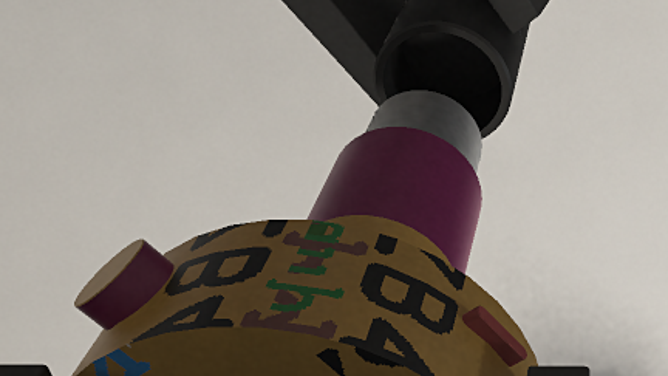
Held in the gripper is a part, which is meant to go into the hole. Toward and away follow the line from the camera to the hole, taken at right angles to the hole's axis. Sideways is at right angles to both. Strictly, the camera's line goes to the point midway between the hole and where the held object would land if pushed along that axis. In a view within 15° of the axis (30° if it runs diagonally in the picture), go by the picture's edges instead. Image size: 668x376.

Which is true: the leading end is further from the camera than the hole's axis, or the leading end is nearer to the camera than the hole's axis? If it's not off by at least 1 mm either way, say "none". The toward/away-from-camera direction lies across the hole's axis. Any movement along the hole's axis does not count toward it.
further

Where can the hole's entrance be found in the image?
(442, 87)

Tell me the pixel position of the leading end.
(427, 138)

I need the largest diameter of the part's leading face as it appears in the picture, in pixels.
109 px

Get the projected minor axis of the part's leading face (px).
89 px

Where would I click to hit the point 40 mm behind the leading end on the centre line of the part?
(354, 338)

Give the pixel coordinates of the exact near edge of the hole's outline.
(461, 37)

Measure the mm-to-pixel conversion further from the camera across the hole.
6.3

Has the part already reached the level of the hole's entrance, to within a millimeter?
no

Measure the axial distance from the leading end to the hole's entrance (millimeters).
10.4 mm

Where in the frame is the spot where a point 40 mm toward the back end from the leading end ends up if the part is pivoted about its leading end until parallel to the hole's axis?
(354, 338)

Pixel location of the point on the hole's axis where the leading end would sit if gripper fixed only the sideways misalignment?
(429, 123)

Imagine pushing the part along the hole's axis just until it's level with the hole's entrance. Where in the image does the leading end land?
(440, 101)
